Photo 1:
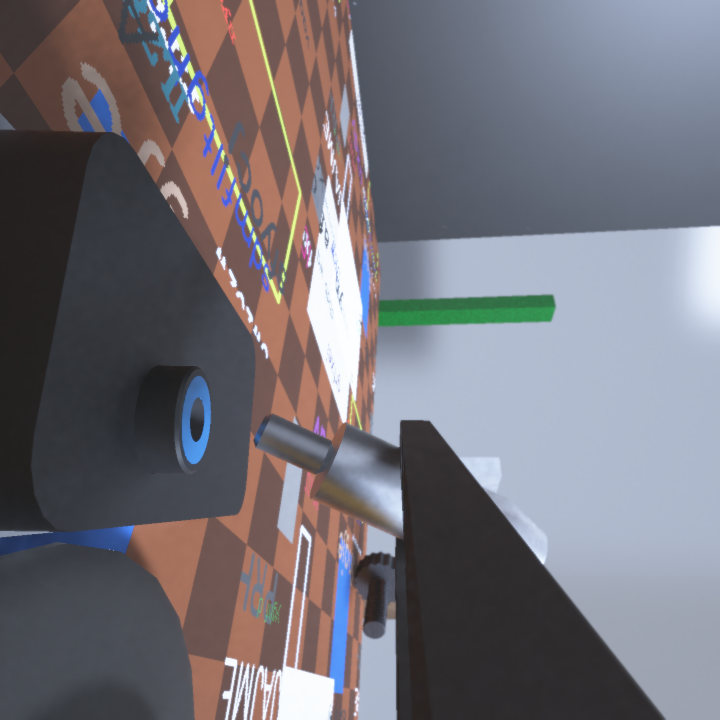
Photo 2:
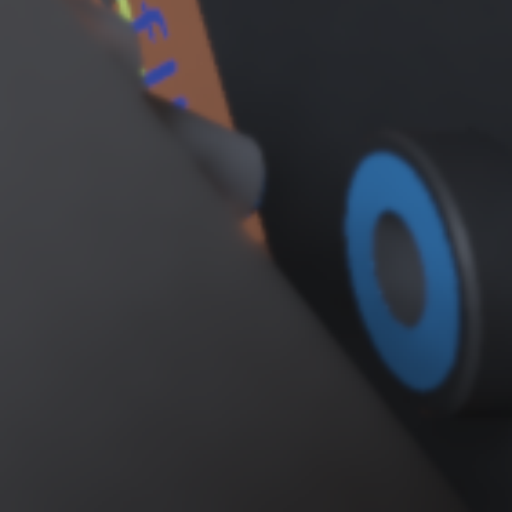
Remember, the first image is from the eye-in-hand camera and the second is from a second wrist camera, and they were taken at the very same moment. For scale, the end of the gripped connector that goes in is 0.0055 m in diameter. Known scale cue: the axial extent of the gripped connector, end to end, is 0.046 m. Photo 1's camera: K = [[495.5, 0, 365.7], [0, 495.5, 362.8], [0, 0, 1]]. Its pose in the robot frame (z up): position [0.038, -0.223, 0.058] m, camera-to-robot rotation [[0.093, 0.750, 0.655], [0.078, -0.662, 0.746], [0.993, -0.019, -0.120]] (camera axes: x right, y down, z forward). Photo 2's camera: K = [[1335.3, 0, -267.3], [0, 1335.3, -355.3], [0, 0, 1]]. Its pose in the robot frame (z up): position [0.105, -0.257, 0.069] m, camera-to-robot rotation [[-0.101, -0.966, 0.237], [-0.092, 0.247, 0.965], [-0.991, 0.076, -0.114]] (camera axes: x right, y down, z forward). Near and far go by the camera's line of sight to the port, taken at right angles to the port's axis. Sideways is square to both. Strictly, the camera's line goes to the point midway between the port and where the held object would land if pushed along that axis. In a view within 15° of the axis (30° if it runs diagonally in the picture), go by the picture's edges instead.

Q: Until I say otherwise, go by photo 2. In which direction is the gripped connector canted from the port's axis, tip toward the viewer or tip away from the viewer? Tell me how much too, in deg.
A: 16 degrees away
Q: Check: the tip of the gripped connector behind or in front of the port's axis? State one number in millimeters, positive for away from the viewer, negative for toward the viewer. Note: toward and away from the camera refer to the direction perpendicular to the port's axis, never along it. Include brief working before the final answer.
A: Photo 2: tip at [243, 188], port at [398, 267]
Photo 1: tip at [259, 428], port at [197, 419]
Let g be the gap along the axis, d the offset away from photo 2's camera, and s the offset downward in photo 2
s ≈ -4.0 mm
In photo 2 it looks 7.4 mm out along the axis: 0.9 g + 0.43 d + 0.01 s = 7.4
In photo 1 it looks 1.1 mm across the axis (down is positive): -0.84 d - 0.54 s = 1.1
Solving: g = 7.7 mm, d = 1.3 mm
Answer: 1.3
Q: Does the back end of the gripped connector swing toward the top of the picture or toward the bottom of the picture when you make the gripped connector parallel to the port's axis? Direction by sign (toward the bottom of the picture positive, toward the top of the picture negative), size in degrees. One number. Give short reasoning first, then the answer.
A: Tip at [243, 188]
10 mm back along its center line: [94, 119]
If it were straight, that would be at [71, 185]
The difference has a component of 65.0 px toward the top of the picture
At about 18.68 px/mm, that's 65.0 / 18.68 = 3.5 mm
Its back end leans asin(3.5 / 10) = 20° that way, so its tip points toward the bottom of the picture
Answer: 20
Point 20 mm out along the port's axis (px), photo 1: [344, 422]
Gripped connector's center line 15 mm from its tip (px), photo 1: [352, 470]
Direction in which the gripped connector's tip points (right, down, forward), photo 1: [-0.89, -0.44, -0.12]
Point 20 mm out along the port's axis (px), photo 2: [42, 263]
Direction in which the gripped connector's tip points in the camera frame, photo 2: [0.89, 0.44, 0.11]
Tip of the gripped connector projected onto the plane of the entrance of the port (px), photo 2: [375, 190]
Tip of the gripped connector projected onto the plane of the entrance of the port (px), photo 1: [206, 427]
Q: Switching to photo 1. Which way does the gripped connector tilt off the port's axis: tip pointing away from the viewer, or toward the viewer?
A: Toward
